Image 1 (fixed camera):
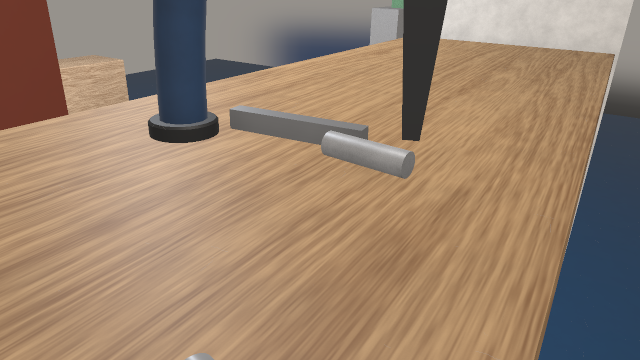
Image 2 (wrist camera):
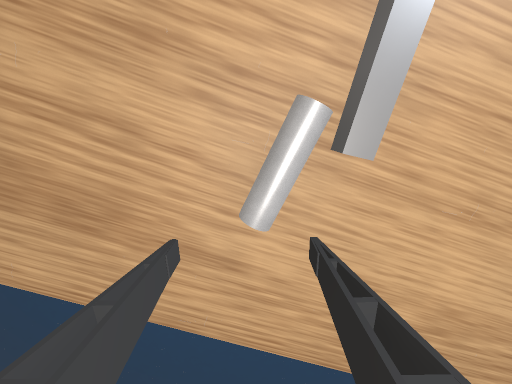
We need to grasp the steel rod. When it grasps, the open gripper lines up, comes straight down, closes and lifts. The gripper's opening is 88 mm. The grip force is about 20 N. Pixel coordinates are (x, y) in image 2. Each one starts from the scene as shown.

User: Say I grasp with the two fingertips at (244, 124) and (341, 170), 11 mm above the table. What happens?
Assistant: It's held firmly, and lifts cleanly.

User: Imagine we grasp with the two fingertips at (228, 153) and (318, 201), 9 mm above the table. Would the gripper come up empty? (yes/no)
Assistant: no

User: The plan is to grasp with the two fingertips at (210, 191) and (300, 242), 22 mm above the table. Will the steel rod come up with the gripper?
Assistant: No

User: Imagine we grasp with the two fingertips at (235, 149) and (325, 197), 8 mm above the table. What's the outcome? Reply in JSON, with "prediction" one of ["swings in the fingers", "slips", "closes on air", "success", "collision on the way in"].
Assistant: {"prediction": "success"}

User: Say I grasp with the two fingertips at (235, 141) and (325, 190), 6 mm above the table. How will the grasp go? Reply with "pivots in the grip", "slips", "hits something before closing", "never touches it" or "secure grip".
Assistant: secure grip

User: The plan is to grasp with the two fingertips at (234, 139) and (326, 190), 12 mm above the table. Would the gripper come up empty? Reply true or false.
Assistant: false
